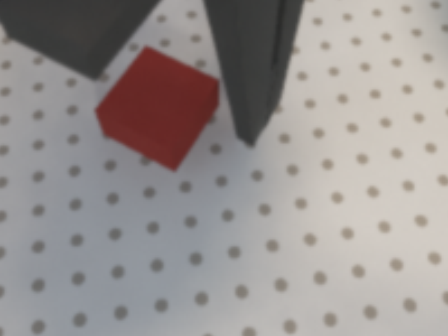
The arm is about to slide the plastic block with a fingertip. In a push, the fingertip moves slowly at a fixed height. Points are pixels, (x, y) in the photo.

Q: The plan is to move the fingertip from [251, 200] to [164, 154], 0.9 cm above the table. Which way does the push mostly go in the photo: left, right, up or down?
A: left

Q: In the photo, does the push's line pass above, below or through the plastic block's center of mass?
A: Below it

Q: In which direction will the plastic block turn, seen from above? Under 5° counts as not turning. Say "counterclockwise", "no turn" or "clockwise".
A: clockwise
